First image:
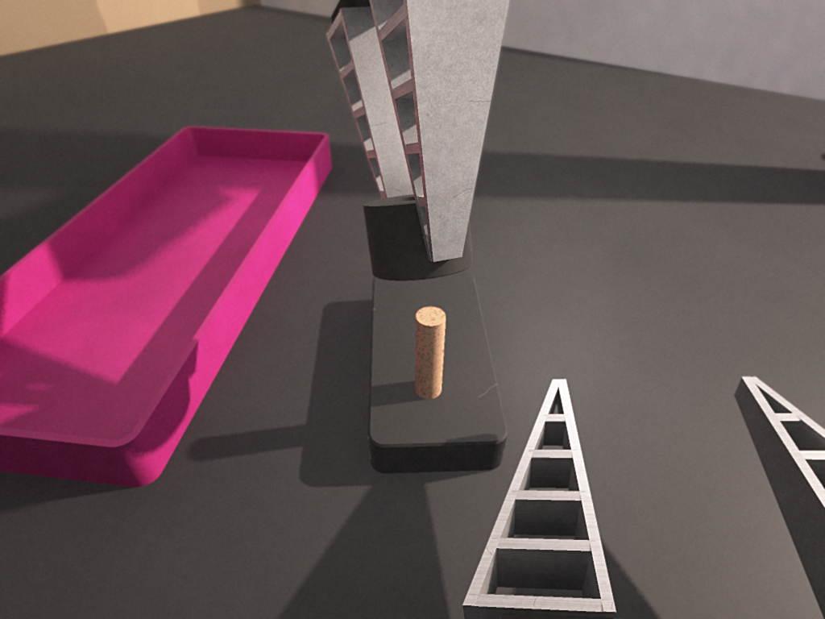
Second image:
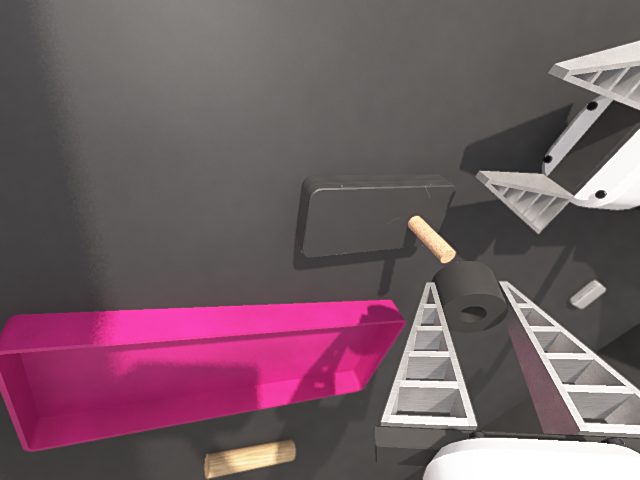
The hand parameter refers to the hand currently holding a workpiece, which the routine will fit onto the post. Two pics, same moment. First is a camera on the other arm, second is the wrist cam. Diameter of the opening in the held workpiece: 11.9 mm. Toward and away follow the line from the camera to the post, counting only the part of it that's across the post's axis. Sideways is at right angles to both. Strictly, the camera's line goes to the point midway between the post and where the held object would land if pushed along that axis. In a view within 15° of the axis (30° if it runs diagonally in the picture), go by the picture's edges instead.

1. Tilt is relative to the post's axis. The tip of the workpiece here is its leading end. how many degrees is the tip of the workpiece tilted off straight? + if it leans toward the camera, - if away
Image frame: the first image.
+22.7°
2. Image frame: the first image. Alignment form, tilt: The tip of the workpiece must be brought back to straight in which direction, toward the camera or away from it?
The tip must be brought back 22.7° away from the camera.
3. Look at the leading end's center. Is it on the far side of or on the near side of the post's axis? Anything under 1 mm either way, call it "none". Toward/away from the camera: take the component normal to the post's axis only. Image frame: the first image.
Far side
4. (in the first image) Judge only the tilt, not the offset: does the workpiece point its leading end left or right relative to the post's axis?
Right
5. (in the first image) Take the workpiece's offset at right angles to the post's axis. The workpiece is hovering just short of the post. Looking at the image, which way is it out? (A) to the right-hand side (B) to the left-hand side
B
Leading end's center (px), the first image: (422, 267)
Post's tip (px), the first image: (430, 316)
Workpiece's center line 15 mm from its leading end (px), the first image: (416, 215)
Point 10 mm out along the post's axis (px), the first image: (431, 289)
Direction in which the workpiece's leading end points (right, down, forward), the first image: [0.11, 0.95, 0.29]
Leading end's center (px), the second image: (461, 281)
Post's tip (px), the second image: (448, 256)
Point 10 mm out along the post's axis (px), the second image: (460, 269)
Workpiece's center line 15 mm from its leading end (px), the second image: (469, 306)
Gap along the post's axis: 15.8 mm
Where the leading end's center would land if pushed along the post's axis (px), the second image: (442, 260)
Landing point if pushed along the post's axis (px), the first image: (421, 310)
